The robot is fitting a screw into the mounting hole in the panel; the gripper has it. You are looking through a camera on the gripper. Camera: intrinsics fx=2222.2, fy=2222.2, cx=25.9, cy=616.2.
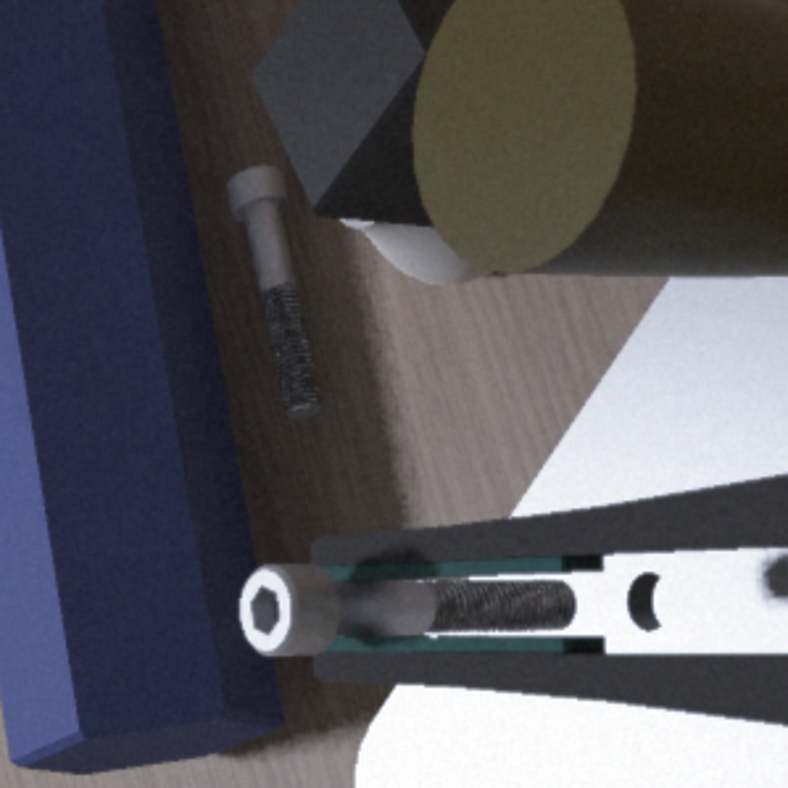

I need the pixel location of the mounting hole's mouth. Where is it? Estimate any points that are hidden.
(648, 601)
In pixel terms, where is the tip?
(559, 605)
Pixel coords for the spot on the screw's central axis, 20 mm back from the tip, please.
(395, 608)
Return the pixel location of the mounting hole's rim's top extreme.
(648, 571)
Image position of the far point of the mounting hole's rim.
(626, 602)
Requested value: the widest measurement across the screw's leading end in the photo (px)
52
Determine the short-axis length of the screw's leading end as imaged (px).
38
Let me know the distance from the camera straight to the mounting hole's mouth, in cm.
22.2 cm
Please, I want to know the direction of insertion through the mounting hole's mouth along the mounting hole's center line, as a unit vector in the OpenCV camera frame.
[0.86, -0.02, 0.50]
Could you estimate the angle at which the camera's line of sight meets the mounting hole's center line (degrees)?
44
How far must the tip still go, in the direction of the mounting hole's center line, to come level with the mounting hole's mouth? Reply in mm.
13 mm
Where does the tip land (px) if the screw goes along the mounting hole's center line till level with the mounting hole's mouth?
(659, 603)
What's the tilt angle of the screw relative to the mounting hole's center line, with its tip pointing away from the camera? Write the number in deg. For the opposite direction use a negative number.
2
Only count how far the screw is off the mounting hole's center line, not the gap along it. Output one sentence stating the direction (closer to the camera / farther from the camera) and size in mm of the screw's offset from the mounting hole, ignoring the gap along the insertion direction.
The screw is 1 mm closer to the camera.
